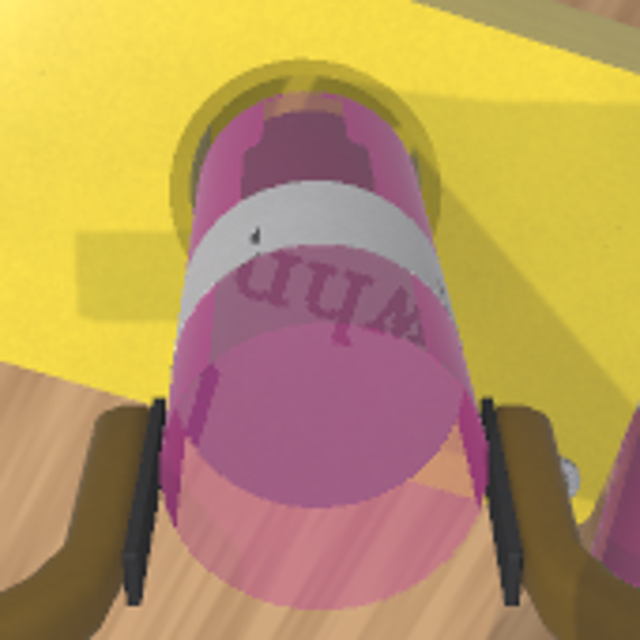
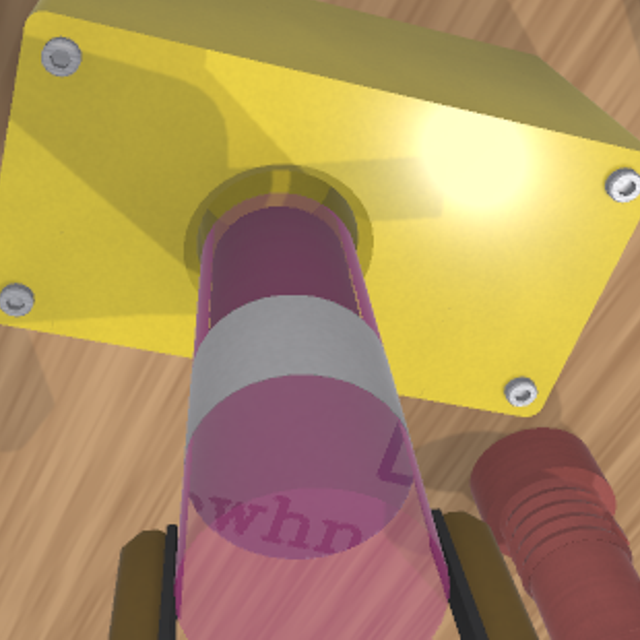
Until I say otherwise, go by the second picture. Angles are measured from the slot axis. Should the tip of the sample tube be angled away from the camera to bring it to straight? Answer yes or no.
no
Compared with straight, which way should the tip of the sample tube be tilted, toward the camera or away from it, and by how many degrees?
Toward the camera, 4°
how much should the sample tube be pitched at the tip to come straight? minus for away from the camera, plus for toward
+4°
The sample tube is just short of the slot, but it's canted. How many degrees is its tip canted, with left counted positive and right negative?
-2°
